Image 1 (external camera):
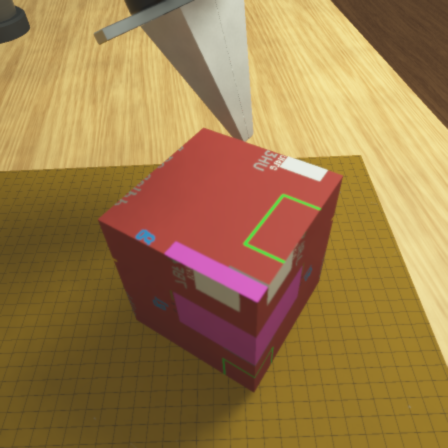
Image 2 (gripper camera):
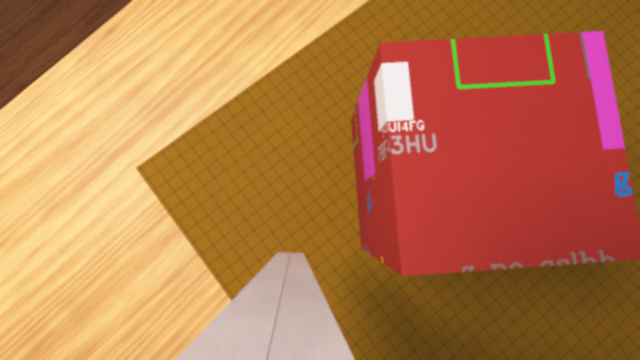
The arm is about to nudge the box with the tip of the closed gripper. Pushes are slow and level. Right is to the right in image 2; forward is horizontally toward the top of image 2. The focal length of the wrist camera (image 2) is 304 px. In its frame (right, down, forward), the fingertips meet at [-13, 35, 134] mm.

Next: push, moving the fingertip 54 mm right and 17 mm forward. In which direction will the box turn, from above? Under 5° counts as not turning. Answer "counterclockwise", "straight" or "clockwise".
counterclockwise

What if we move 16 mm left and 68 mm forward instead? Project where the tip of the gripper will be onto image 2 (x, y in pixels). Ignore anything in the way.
[258, 110]

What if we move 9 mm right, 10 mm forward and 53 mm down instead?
[312, 229]
